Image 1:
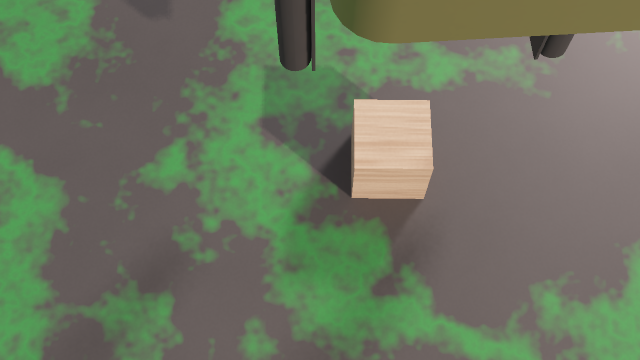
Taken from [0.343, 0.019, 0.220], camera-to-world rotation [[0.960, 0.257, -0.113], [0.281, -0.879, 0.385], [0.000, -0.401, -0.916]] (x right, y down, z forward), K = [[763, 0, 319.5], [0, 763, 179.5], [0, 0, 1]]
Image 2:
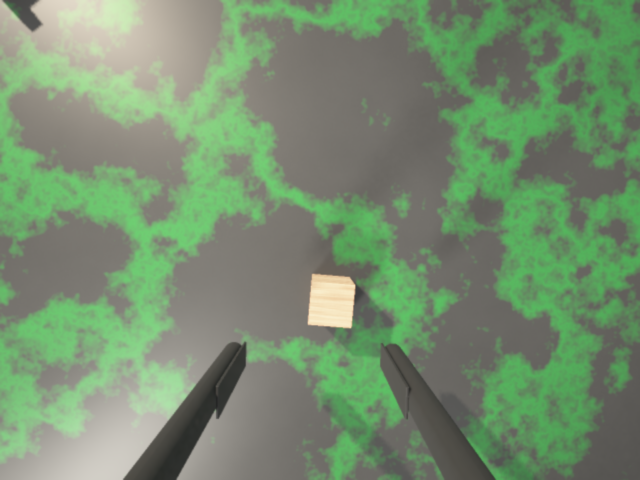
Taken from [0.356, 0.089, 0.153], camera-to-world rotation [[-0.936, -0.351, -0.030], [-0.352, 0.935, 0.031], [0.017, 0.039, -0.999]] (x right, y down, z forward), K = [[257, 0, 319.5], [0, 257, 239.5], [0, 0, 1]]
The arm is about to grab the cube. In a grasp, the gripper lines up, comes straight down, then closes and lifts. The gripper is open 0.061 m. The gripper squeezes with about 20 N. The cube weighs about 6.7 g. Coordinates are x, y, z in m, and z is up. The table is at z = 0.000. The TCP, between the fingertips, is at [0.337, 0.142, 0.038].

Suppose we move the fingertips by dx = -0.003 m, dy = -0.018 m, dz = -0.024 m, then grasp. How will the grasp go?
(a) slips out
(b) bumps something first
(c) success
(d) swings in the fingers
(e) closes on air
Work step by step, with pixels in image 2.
Open fingertips: [274, 302] and [385, 304]
Their height above the table: 0.014 m
Way in: clear.
The fingers overlap it by 0.008 m from their tips.
Width at the pads: 0.022 m
Once gripped, the pads press on it head-on.
Weight: about 6.7 g
Center of mass: [330, 299], 0.002 m horizontally from the middle of where it's gripped
The pads can hold that.
Answer: c
